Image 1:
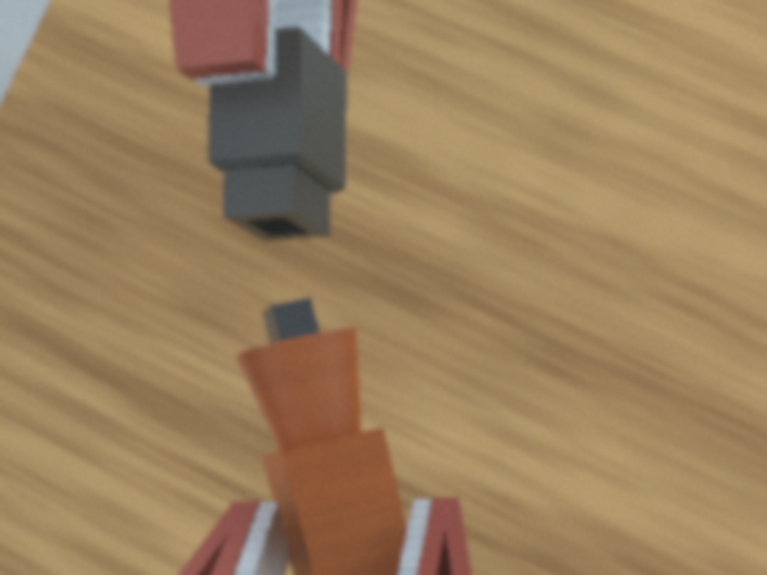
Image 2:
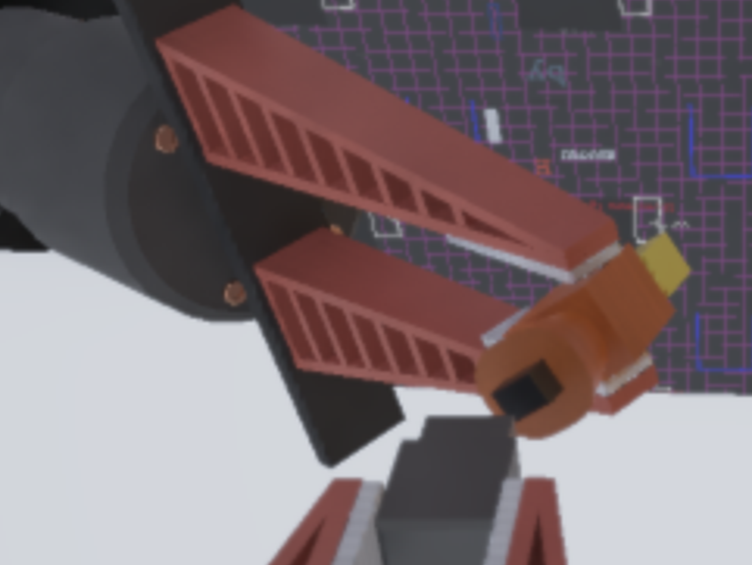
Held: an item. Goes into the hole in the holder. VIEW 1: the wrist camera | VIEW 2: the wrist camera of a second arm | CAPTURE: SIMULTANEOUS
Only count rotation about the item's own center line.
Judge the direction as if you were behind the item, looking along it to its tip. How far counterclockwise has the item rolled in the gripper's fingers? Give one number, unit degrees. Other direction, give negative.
-25
